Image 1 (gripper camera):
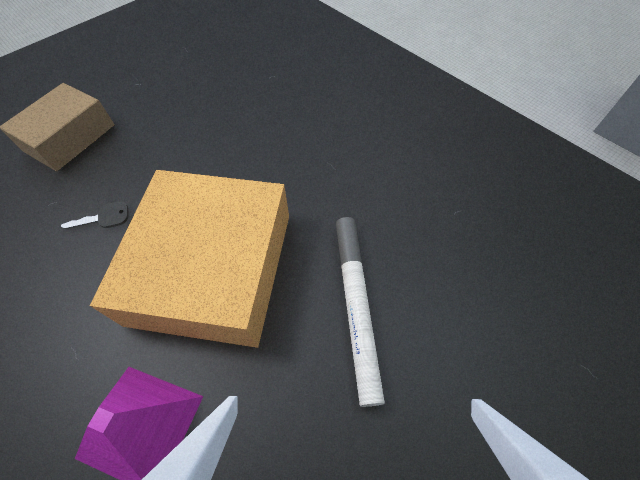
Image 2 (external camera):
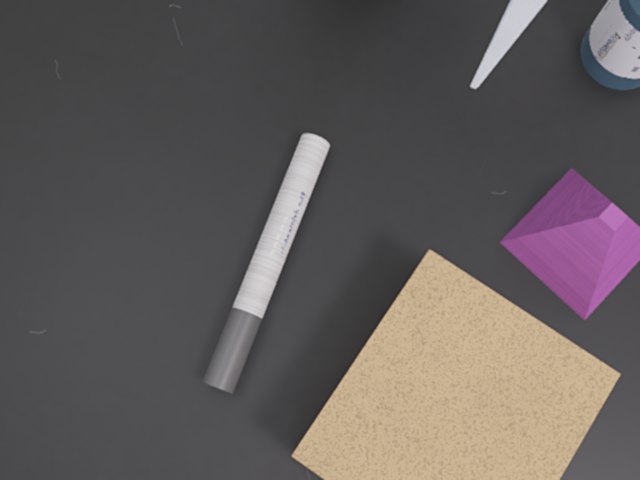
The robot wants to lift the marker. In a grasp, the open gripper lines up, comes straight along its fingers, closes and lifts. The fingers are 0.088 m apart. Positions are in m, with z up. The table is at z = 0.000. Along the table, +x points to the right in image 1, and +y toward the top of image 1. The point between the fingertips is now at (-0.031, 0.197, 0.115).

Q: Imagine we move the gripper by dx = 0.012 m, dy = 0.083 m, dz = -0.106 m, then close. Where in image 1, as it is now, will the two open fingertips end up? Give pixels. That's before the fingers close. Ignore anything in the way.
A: (296, 300) and (416, 300)

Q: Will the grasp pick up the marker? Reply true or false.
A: true
